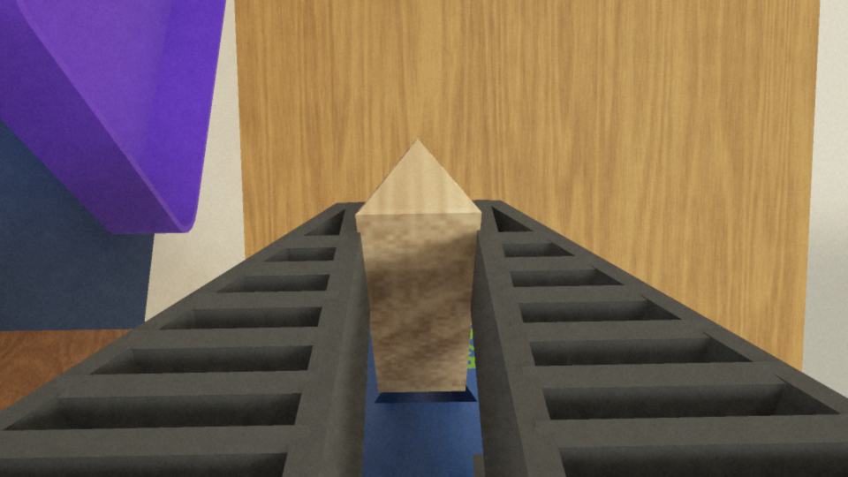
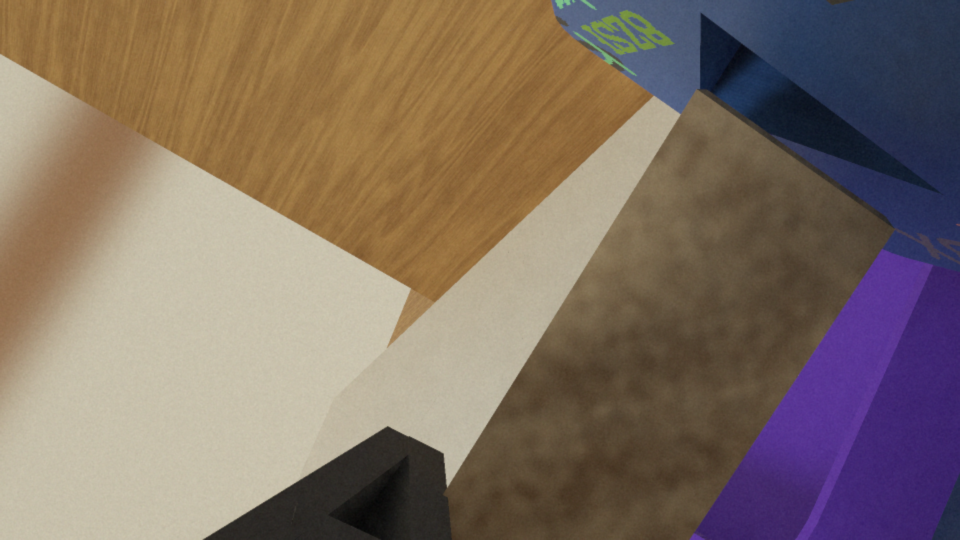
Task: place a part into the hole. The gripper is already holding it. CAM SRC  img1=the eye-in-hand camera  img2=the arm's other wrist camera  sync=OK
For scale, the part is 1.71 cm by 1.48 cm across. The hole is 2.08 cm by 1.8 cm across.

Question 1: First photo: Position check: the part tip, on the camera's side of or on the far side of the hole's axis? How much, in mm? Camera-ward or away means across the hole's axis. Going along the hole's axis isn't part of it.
0 mm

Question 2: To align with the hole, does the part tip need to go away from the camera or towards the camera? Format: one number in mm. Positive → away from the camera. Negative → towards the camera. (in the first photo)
0

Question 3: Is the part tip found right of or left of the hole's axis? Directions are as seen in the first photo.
Left

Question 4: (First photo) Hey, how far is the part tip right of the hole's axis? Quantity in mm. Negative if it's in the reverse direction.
-1

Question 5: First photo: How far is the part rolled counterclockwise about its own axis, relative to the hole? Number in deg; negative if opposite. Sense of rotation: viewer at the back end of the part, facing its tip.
0

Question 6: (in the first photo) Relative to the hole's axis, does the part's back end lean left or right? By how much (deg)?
0°

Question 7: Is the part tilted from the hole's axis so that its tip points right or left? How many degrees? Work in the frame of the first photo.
0°
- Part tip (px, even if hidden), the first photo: (421, 370)
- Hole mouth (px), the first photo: (425, 375)
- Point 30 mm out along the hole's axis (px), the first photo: (425, 294)
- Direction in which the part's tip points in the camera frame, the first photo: [0.01, 0.62, 0.78]
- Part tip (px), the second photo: (763, 151)
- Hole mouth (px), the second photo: (776, 108)
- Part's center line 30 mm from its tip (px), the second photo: (536, 506)
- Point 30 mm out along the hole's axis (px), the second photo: (546, 464)
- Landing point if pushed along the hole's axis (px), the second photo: (787, 114)
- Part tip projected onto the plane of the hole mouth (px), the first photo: (421, 376)
